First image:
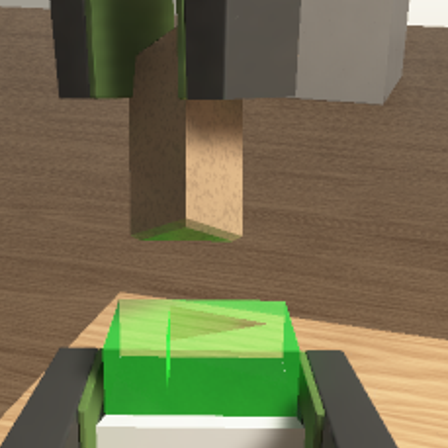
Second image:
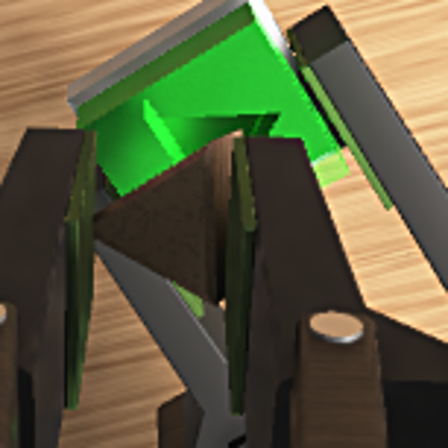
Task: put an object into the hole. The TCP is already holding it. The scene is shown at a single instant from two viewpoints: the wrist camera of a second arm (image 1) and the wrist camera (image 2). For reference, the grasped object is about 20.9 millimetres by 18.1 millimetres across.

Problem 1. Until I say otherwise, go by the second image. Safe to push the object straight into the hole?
No. Swing the object's tail end 9° right and 19° farther from the camera, pivoting on its tip. Roll it 31° clockwise, as seen from its tail end. Move the object 3 mm right and 1 mm closer to the camera. Then slide it straight in.
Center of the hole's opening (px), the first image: (202, 322)
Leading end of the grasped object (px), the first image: (186, 236)
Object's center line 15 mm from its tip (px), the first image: (186, 151)
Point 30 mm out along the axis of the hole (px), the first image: (203, 155)
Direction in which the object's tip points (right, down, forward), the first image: [0.00, 1.00, 0.05]
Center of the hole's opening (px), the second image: (214, 152)
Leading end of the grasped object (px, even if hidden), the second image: (203, 200)
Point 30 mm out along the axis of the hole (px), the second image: (228, 230)
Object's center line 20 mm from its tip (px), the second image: (182, 214)
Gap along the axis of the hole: 16 mm
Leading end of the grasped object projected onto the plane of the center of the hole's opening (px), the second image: (198, 161)
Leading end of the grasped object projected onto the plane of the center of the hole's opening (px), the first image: (185, 322)

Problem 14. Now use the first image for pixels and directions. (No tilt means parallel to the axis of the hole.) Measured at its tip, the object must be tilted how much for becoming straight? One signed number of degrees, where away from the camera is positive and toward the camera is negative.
+21°
